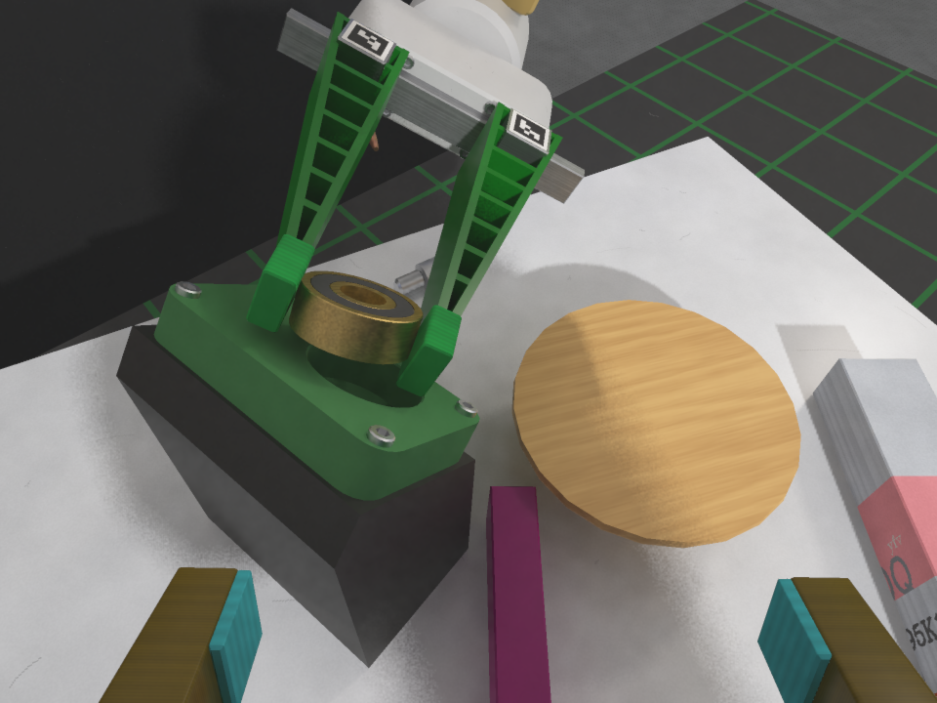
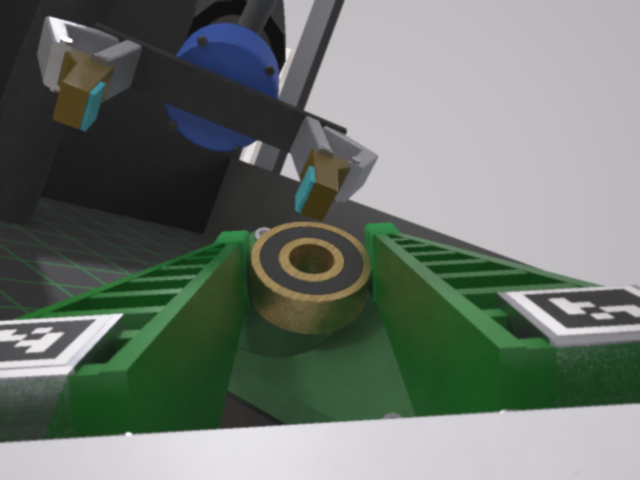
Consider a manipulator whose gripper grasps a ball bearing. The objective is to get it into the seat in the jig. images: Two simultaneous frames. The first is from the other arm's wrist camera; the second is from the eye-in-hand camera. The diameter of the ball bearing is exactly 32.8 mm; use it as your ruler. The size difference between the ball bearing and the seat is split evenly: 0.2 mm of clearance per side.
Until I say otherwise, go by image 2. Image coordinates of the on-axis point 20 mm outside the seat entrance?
[277, 258]
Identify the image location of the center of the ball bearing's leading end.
[307, 290]
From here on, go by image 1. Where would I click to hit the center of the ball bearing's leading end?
[350, 335]
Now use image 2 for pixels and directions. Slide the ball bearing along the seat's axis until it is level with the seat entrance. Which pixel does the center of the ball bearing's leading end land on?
[307, 310]
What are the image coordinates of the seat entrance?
[280, 311]
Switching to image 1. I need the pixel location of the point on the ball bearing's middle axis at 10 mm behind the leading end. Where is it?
[361, 301]
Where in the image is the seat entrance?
[366, 372]
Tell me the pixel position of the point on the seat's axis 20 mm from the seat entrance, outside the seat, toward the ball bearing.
[396, 307]
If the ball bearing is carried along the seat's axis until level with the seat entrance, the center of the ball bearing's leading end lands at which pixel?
[339, 361]
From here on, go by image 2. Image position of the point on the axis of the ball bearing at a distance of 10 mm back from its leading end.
[311, 263]
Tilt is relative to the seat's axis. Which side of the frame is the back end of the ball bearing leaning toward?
Right
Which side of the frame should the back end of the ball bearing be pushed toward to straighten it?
Left
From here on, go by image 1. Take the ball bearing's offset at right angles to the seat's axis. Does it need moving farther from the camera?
Yes.
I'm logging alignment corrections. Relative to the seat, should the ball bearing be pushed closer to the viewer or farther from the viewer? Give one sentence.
It should be pushed farther from the viewer.
